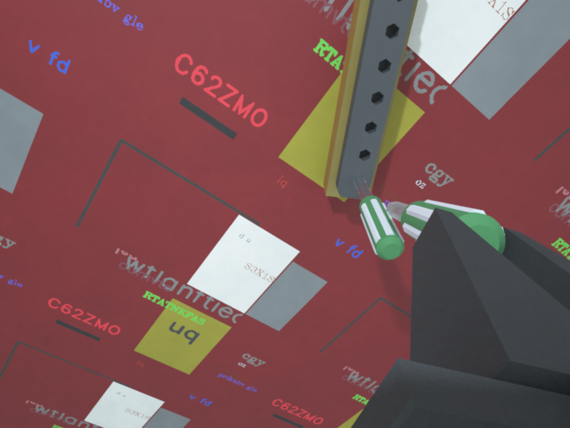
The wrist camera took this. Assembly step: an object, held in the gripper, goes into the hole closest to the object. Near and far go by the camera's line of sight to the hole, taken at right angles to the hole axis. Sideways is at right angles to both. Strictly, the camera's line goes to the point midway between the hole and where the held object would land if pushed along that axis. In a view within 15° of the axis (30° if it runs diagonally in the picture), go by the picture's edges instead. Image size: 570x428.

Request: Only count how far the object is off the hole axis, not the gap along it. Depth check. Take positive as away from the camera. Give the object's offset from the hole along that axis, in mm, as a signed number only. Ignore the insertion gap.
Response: +1
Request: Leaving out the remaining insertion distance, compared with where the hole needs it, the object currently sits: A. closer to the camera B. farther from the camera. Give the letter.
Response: B
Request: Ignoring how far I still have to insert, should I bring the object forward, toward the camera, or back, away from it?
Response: I should bring it forward.
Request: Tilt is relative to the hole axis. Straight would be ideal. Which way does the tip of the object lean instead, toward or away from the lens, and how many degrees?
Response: Away from the lens, 23°
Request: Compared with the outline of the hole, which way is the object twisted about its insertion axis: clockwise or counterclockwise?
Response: It's twisted clockwise.
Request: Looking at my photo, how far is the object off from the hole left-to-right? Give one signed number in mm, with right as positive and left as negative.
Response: -1 mm
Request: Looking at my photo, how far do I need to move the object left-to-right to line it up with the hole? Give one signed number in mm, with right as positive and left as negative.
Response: +1 mm
